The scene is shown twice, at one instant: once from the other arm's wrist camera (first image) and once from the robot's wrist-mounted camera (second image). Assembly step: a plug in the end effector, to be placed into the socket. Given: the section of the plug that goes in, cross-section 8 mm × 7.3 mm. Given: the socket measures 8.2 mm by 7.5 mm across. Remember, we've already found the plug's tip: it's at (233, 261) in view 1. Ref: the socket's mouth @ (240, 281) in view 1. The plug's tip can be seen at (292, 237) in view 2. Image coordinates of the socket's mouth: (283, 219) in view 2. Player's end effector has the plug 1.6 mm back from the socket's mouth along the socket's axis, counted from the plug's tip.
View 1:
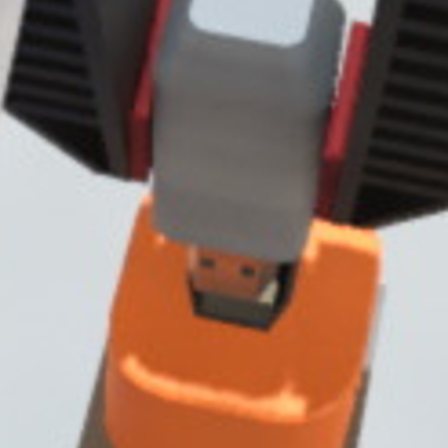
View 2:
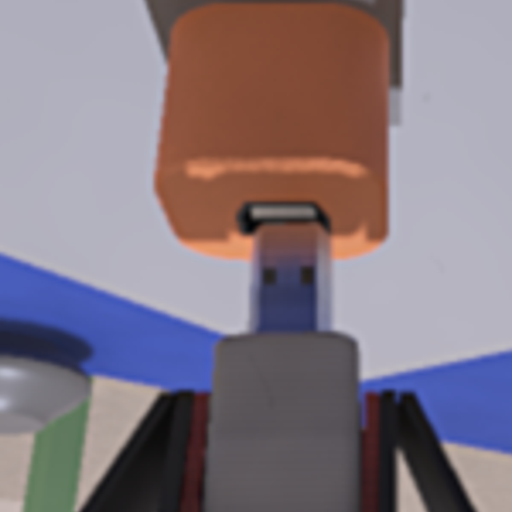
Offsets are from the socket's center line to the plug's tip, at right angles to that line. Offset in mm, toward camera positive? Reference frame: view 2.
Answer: -1 mm
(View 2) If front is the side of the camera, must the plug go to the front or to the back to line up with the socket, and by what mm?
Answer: To the front, 1 mm.
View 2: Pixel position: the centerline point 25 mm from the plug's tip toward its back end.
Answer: (286, 494)
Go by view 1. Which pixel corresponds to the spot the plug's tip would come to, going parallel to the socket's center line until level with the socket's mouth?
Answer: (232, 270)
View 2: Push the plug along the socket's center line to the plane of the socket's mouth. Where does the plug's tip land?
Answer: (293, 222)
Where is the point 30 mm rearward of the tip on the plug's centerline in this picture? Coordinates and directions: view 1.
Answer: (247, 80)
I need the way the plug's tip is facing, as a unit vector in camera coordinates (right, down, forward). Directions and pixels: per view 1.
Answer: [0.00, 0.56, 0.83]
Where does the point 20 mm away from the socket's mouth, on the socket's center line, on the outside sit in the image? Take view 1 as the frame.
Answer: (257, 162)
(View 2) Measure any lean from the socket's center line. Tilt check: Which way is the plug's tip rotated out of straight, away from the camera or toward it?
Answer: The tip is rotated 2° away from the camera.
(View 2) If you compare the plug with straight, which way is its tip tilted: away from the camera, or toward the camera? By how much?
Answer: Away from the camera, 2 degrees
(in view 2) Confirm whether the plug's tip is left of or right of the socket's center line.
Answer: Right
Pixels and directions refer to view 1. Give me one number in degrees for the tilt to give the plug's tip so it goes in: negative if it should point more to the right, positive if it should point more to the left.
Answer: +2°
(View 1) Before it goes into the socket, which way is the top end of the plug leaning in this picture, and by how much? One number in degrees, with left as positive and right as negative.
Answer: 2°
